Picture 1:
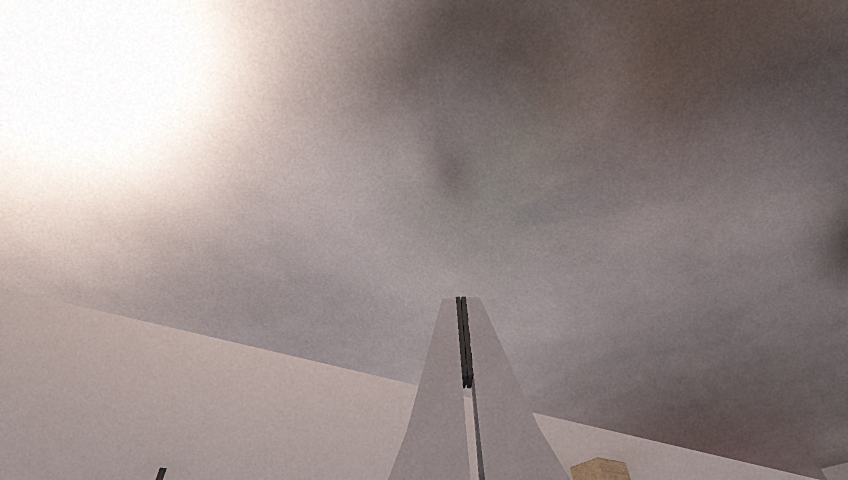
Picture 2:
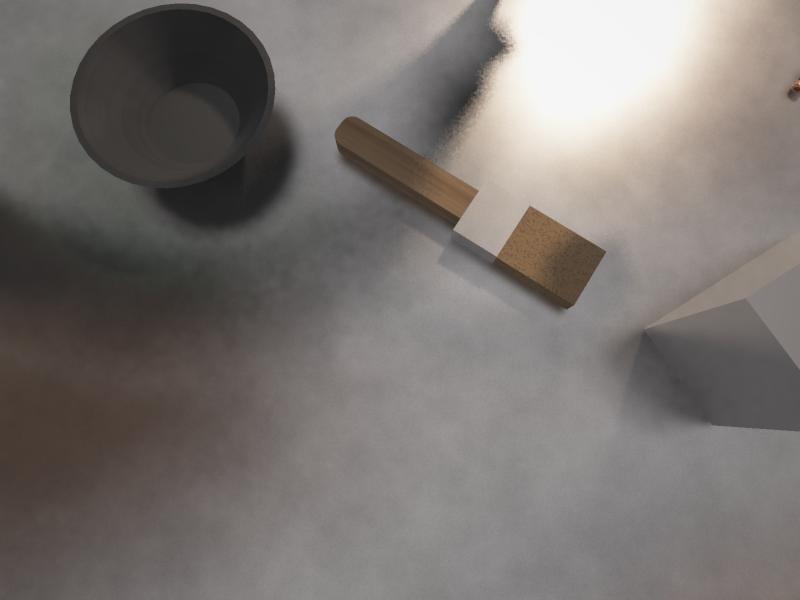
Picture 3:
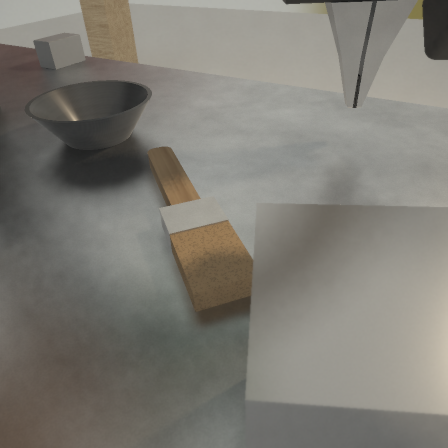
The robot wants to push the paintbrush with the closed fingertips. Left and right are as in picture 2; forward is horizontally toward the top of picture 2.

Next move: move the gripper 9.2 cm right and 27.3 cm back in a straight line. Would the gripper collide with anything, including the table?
Yes
